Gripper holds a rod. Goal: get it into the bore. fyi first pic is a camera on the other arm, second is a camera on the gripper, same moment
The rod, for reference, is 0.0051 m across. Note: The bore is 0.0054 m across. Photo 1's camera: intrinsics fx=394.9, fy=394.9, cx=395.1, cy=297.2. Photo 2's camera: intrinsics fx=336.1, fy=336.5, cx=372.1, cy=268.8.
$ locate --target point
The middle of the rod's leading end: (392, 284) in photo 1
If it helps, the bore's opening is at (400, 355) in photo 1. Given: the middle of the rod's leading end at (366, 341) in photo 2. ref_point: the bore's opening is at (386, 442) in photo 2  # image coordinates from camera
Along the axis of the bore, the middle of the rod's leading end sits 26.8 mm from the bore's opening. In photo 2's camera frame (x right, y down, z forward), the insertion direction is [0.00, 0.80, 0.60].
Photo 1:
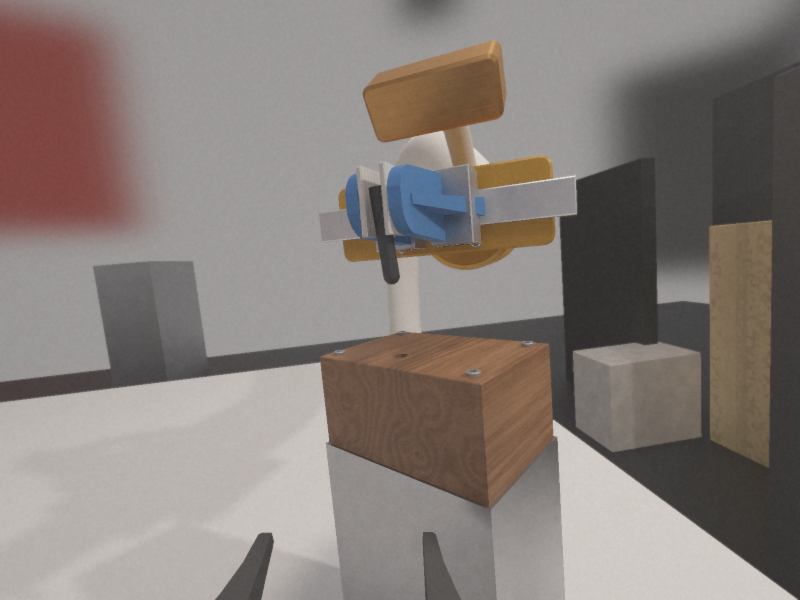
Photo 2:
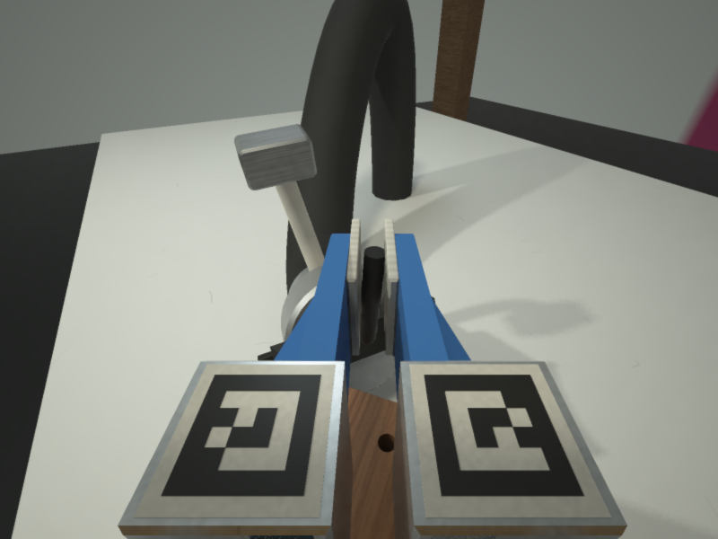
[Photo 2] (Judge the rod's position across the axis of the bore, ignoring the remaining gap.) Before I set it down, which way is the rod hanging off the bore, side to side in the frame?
Left
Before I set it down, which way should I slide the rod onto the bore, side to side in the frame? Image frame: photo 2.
Right
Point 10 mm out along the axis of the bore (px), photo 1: (397, 328)
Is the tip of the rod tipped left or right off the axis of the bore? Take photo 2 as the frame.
Left
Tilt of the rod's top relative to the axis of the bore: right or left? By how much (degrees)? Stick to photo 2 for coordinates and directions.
5° right
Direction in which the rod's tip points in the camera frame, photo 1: [0.16, 0.98, 0.08]
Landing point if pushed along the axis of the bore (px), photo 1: (400, 368)
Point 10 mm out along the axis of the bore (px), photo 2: (387, 424)
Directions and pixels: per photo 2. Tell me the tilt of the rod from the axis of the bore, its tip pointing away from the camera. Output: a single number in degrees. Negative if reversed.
0
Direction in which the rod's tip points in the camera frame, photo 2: [-0.08, 0.80, 0.59]
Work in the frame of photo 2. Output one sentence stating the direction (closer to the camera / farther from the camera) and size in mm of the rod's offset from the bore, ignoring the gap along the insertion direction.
The rod is 15 mm farther from the camera.
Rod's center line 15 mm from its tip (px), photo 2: (370, 300)
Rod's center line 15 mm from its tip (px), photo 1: (384, 236)
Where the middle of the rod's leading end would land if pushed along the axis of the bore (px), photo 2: (367, 396)
